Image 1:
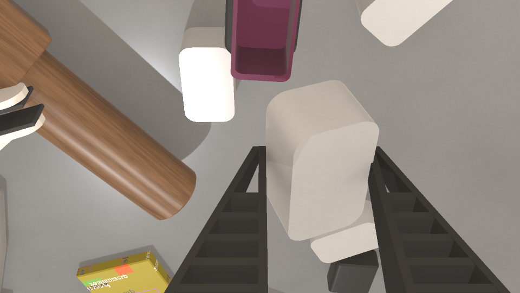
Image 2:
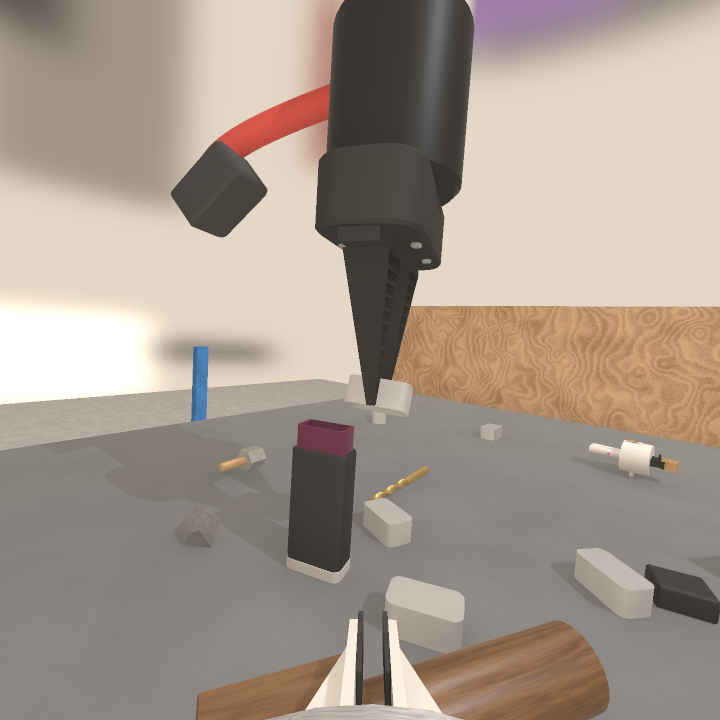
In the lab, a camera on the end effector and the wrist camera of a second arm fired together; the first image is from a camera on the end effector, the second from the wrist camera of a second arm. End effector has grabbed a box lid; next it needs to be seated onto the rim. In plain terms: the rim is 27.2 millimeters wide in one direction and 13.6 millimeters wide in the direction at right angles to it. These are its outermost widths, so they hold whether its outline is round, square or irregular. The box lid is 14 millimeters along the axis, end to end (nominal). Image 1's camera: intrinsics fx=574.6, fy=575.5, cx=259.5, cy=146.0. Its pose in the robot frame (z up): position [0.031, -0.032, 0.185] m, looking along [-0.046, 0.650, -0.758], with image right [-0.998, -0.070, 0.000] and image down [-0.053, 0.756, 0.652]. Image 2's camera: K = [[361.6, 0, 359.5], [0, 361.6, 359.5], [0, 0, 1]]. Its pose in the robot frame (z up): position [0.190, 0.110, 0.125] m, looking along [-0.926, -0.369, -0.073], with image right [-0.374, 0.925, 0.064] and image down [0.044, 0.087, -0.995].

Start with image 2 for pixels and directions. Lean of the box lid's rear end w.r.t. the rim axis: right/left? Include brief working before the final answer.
Leading end at [375, 409]
10 mm back along its center line: [379, 390]
If it were straight, that would be at [377, 390]
The difference has a component of 3.2 px right
At about 1.93 px/mm, that's 3.2 / 1.93 = 1.7 mm
Its rear end leans asin(1.7 / 10) = 10° that way, so its leading end points left
Final answer: Right
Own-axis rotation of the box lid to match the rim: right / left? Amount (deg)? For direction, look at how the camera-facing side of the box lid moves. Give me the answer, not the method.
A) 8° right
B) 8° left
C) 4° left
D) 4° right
C
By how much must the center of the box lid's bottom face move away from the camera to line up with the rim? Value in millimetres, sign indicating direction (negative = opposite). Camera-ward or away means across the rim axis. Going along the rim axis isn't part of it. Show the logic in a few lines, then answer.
Image 2: leading end at [375, 409], rim at [326, 425]
Image 1: leading end at [302, 141], rim at [264, 27]
Let g be the gap along the axis, d the offset away from image 2's camera, and s the offset to the right in image 2
s ≈ 25.0 mm
In image 2 it looks 9.1 mm out along the axis: 0.97 g + 0.25 d - 0.02 s = 9.1
In image 1 it looks 8.3 mm across the axis (right is positive): 0.95 d + 0.3 s = 8.3
Solving: g = 9.7 mm, d = 0.8 mm
Final answer: -0.8
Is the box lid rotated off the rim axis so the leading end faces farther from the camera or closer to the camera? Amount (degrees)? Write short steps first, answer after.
If it were straight, the box lid would be seen about 78° from end-on
It's seen about 98° from end-on
Its rear end leans 98 - 78 = 20° farther from the camera, so its leading end points closer to the camera
Final answer: 20° closer
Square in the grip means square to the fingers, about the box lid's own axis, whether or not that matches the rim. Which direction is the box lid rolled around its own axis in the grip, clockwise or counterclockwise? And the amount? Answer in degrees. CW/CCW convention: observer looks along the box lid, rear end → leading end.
1° clockwise
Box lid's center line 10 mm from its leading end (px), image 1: [322, 171]
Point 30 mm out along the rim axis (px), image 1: [265, 113]
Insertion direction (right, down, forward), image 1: [0.00, -0.65, 0.76]
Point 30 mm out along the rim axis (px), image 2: [329, 367]
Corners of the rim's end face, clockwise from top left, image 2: [296, 423], [309, 418], [355, 426], [344, 432]
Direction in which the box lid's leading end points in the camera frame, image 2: [-0.22, 0.94, -0.26]
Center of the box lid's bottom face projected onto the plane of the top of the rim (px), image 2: [374, 427]
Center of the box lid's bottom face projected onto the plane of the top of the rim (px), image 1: [300, 115]
